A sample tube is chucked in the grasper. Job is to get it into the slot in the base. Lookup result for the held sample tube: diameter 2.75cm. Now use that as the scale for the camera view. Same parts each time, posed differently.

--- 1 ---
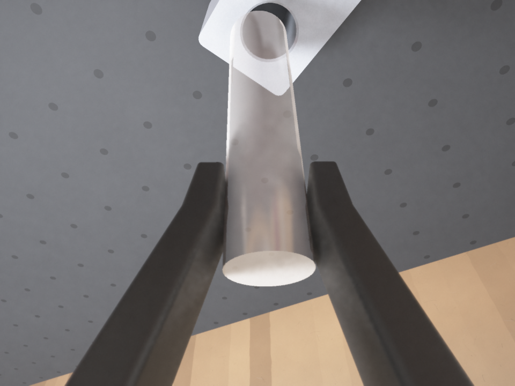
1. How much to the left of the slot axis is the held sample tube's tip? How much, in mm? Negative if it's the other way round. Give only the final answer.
5.7
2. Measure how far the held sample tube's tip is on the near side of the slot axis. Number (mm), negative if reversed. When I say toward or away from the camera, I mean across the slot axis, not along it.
3.4
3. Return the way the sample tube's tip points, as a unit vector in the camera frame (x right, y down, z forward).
[-0.02, -0.83, 0.56]
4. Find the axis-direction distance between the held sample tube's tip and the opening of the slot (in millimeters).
14.4 mm

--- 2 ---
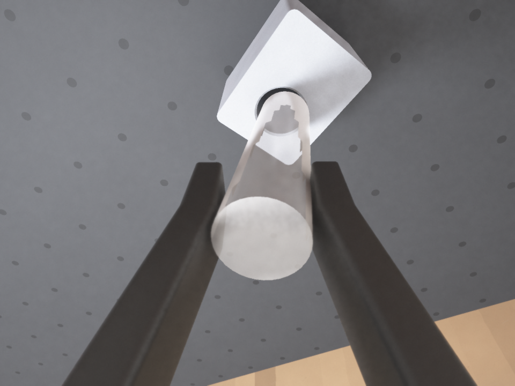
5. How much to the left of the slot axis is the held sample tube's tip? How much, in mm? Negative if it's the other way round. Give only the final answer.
-2.0
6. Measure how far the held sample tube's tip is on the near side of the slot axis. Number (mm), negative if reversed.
0.1
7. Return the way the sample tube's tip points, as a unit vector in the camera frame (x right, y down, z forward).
[0.12, -0.48, 0.87]
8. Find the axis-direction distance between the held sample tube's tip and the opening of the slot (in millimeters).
4.9 mm

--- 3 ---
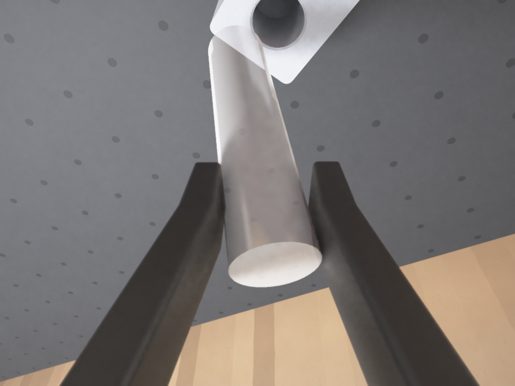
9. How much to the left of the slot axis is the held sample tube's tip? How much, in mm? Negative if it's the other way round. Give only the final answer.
21.7
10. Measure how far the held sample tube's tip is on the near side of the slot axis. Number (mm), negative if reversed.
-7.4
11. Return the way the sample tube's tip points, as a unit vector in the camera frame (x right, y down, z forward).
[-0.14, -0.77, 0.62]
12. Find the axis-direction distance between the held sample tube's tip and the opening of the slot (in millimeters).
25.0 mm

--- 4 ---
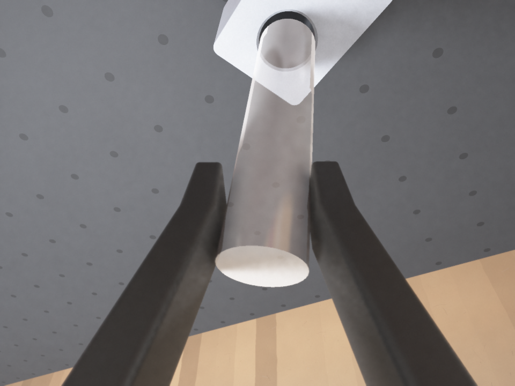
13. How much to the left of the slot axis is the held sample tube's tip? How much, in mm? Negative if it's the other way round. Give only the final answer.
0.0
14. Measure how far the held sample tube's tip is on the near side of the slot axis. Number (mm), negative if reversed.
0.1
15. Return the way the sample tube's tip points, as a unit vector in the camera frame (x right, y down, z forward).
[0.11, -0.80, 0.59]
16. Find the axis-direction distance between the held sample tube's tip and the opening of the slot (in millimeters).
3.9 mm

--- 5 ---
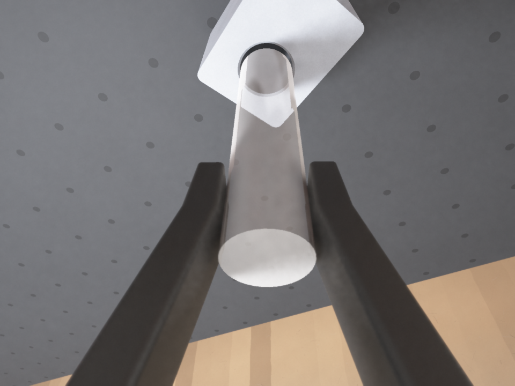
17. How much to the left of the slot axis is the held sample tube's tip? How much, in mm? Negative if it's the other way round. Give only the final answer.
0.0
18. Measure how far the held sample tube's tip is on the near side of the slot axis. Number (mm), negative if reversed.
0.0
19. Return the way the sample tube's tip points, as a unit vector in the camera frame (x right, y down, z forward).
[0.02, -0.69, 0.73]
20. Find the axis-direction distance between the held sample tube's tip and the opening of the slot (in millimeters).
3.6 mm

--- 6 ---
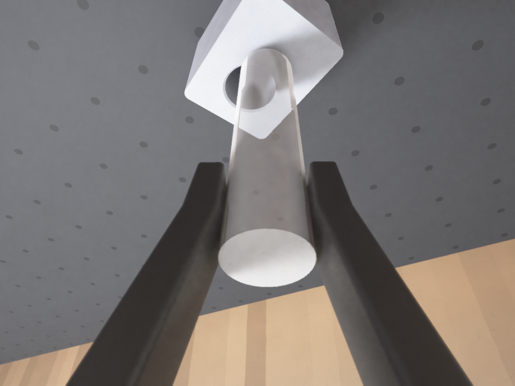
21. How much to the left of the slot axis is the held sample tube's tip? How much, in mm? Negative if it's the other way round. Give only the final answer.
-8.4
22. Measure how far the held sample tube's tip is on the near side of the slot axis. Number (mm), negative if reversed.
11.4
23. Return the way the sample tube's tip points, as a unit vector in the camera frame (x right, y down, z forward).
[0.02, -0.69, 0.73]
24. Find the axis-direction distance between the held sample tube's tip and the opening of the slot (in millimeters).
2.4 mm

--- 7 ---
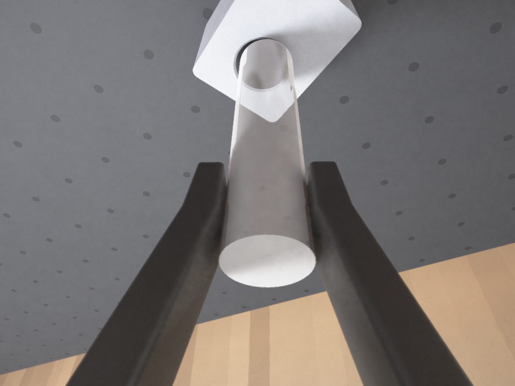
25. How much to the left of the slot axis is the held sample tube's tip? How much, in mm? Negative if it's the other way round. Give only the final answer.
-2.1
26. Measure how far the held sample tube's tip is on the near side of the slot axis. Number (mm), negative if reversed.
2.4
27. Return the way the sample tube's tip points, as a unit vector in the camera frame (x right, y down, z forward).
[0.02, -0.73, 0.69]
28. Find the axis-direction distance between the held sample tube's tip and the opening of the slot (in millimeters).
3.2 mm

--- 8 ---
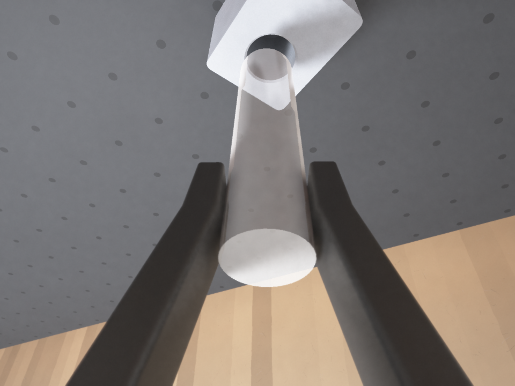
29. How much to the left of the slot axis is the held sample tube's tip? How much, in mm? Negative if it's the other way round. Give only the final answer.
2.7
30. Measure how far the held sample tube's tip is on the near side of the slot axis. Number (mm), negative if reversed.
4.2
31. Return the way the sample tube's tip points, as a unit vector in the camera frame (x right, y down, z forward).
[0.02, -0.69, 0.73]
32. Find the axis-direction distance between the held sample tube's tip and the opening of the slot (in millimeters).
21.3 mm
